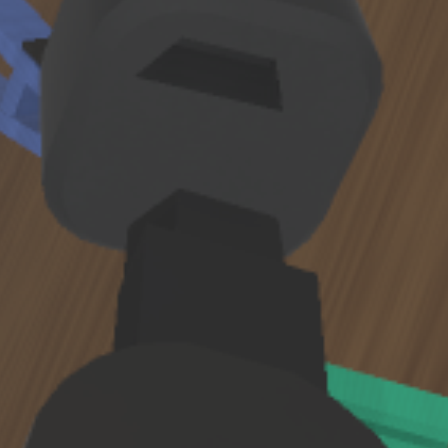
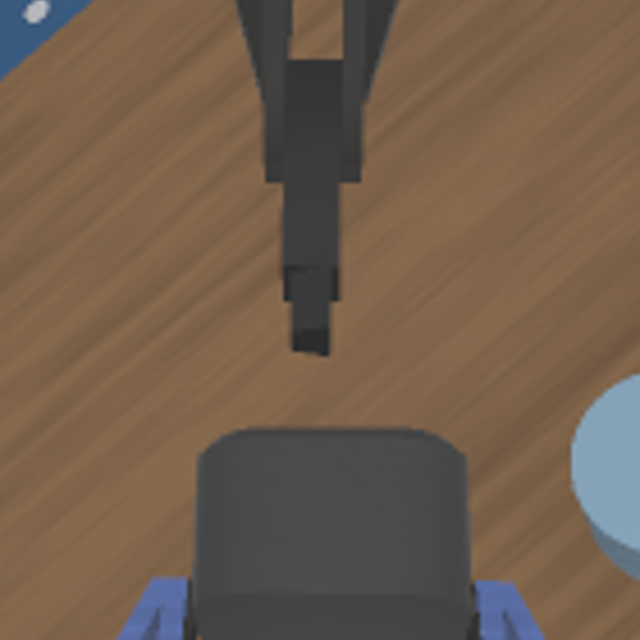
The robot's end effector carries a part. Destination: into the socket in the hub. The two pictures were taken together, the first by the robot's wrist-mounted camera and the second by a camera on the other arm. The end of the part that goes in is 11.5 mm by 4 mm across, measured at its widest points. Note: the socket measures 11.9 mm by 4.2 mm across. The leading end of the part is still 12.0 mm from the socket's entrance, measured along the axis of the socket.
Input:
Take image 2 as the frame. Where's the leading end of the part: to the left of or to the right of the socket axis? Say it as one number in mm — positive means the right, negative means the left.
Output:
4.4

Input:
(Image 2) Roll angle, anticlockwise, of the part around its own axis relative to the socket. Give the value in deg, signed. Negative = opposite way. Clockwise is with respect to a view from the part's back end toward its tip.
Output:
0

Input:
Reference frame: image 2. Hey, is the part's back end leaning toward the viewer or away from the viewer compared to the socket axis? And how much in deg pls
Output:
7° toward

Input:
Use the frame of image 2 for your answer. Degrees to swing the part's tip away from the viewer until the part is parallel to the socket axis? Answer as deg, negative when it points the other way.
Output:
-7

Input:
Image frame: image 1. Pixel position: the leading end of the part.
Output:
[218, 223]

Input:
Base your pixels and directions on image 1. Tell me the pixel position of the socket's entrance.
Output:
[219, 71]

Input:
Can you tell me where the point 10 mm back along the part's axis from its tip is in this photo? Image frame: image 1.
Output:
[217, 326]

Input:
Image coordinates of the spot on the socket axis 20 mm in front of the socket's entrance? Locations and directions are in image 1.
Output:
[259, 255]

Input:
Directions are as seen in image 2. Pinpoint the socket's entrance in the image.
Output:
[262, 456]

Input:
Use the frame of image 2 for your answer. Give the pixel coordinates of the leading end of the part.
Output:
[310, 342]

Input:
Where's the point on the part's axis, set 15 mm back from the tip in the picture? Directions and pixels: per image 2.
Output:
[312, 198]

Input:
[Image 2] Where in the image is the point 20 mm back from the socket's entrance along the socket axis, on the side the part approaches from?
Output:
[266, 268]

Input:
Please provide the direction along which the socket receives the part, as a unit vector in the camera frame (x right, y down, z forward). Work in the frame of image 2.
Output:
[-0.03, 0.92, -0.39]

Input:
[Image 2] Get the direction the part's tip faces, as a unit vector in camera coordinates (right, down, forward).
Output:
[-0.03, 0.96, -0.26]

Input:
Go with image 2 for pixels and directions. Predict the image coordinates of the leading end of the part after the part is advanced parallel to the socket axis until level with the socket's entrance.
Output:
[309, 457]

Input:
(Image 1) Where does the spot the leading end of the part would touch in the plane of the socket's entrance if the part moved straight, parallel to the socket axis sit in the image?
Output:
[198, 119]
